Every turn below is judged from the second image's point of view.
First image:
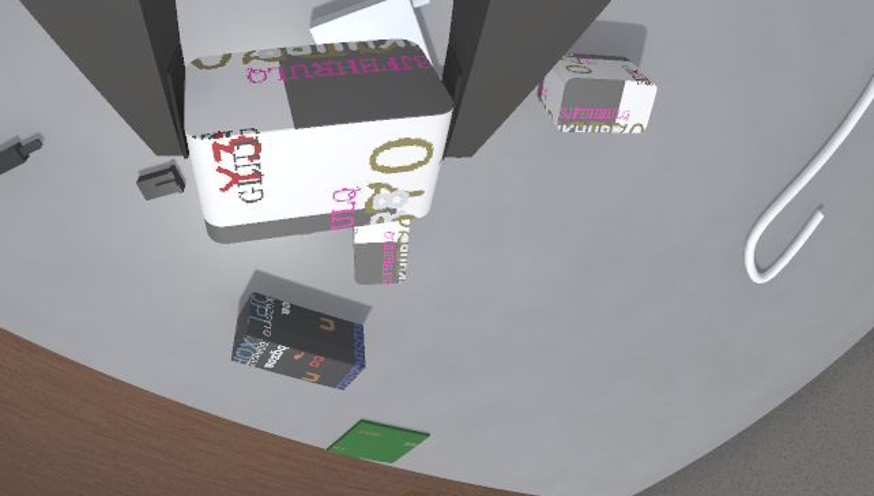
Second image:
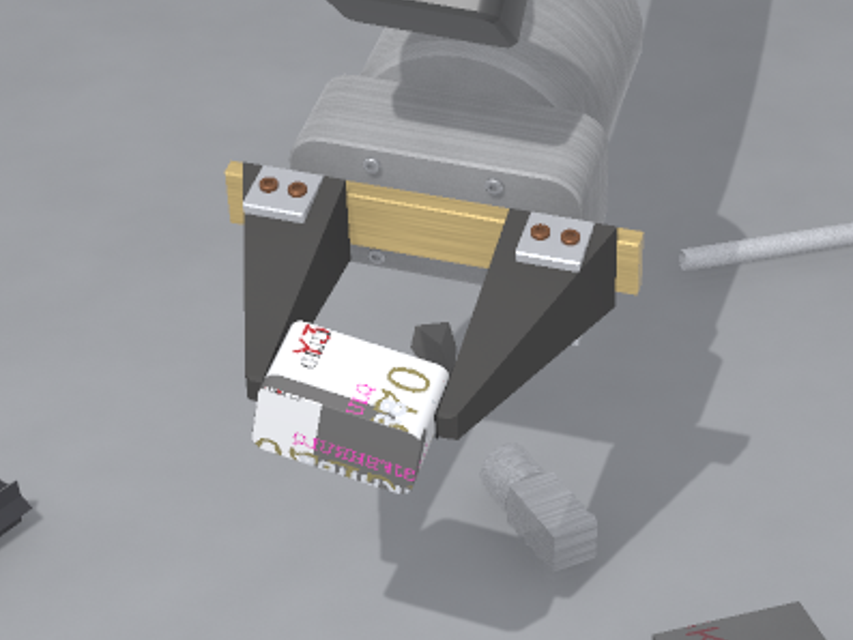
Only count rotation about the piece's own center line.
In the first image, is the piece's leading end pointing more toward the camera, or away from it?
Away
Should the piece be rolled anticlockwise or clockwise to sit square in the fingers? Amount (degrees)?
Anticlockwise, 10°
